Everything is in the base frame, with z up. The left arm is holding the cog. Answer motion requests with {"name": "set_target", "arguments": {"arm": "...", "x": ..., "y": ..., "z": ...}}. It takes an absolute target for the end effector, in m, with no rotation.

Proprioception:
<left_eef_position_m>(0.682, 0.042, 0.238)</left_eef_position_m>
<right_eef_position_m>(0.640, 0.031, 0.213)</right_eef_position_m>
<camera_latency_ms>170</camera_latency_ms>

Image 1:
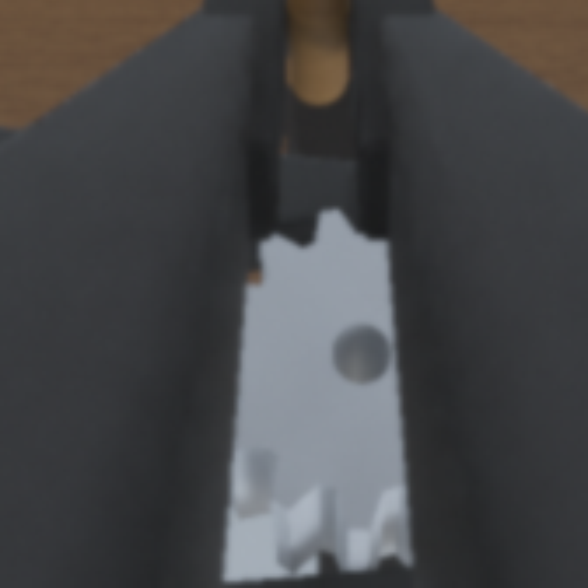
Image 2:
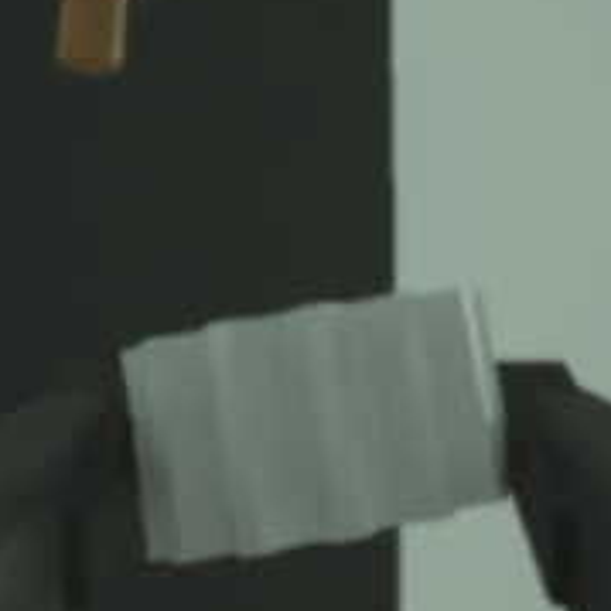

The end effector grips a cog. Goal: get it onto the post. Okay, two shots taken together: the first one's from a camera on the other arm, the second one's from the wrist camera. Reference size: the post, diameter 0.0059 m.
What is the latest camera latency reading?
170 ms
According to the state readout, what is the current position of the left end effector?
(0.682, 0.042, 0.238)
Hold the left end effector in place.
{"name": "set_target", "arguments": {"arm": "left", "x": 0.682, "y": 0.042, "z": 0.238}}
